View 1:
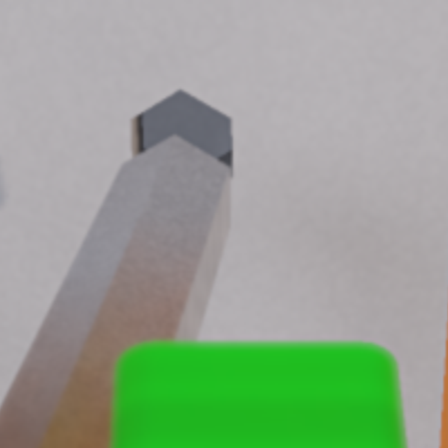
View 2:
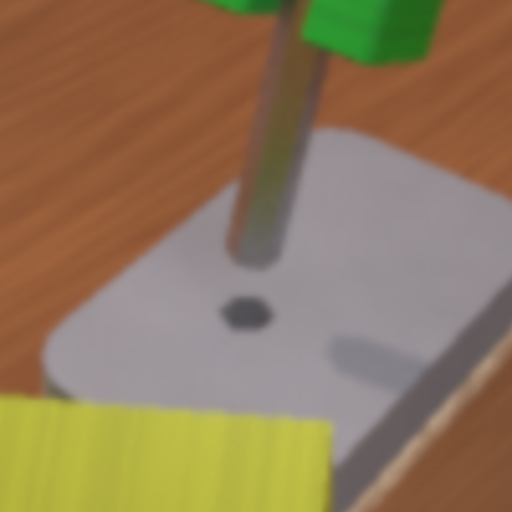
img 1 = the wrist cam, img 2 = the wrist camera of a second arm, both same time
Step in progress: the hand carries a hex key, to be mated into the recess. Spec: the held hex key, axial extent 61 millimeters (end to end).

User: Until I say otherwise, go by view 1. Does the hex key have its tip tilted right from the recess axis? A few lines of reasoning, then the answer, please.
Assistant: Tip at [177, 193]
30 mm back along its center line: [103, 382]
If it were straight, that would be at [145, 327]
The difference has a component of 43.9 px left
At about 17.51 px/mm, that's 43.9 / 17.51 = 2.5 mm
Its rear end leans asin(2.5 / 30) = 5° that way, so its tip points right
Answer: Yes

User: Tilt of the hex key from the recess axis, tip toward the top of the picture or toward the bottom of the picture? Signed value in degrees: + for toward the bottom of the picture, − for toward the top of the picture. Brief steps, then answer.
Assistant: Tip at [177, 193]
30 mm back along its center line: [103, 382]
If it were straight, that would be at [145, 327]
The difference has a component of 57.7 px toward the bottom of the picture
At about 16.61 px/mm, that's 57.7 / 16.61 = 3.5 mm
Its rear end leans asin(3.5 / 30) = 7° that way, so its tip points toward the top of the picture
Answer: -7

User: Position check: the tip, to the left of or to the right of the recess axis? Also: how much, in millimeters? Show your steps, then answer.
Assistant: Tip at [177, 193], recess at [181, 148]
Gap along the axis ≈ 11.9 mm
Pushed straight in, it lands at [186, 156]
Its miss has a component of 4.3 px right
Scale that way ≈ 12.27 px/mm
Offset = 4.3 / 12.27 = 0.4 mm
Answer: 0.4 mm right
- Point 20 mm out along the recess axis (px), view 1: [165, 213]
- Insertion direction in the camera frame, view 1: [0.05, -0.46, 0.89]
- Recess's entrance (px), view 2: [247, 313]
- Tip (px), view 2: [251, 255]
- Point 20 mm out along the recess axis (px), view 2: [253, 219]
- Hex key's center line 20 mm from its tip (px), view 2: [275, 155]
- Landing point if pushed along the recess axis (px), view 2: [247, 310]
